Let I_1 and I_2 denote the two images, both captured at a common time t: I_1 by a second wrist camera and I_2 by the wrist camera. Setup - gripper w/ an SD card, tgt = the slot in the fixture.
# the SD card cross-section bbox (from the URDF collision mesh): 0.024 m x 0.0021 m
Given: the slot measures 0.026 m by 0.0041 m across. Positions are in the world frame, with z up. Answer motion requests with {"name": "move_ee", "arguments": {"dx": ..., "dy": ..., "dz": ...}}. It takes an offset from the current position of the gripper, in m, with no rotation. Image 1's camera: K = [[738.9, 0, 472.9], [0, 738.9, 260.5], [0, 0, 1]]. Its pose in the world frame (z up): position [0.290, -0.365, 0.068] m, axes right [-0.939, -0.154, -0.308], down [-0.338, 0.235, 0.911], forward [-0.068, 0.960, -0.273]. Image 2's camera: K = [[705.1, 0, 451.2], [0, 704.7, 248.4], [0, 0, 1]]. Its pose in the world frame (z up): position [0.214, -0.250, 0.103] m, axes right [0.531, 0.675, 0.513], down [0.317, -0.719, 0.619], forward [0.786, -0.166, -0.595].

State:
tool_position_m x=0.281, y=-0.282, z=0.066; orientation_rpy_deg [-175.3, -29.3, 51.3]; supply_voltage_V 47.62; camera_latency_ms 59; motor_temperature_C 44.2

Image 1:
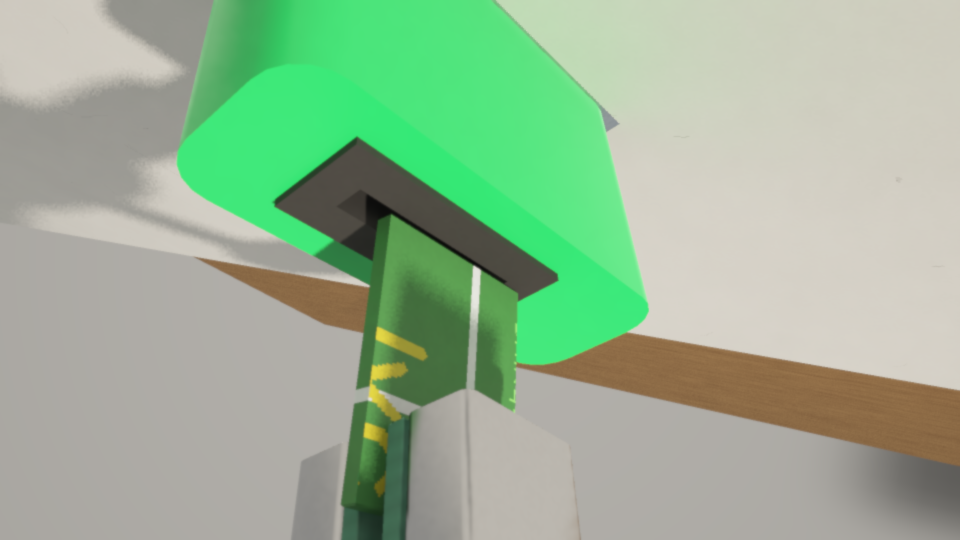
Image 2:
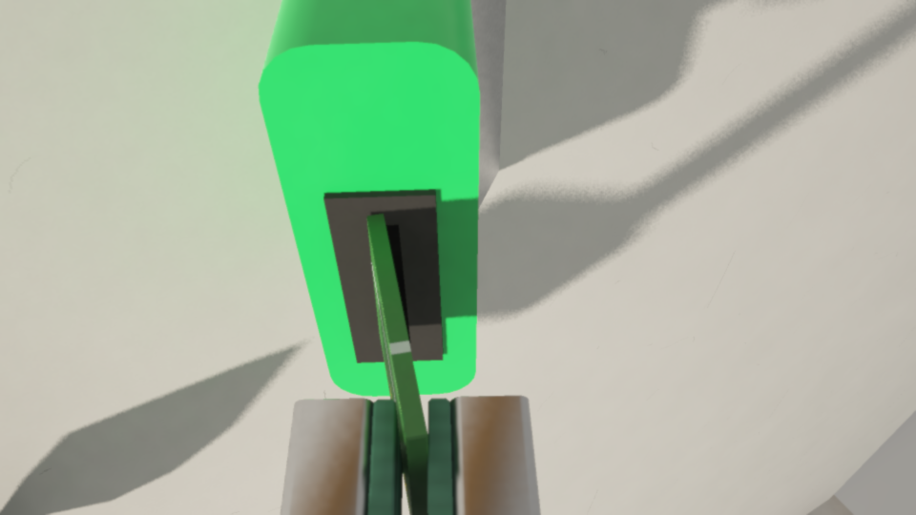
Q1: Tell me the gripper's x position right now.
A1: 0.281 m

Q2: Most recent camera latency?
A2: 59 ms

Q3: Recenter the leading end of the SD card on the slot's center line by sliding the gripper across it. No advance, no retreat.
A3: {"name": "move_ee", "arguments": {"dx": 0.003, "dy": -0.001, "dz": 0.001}}
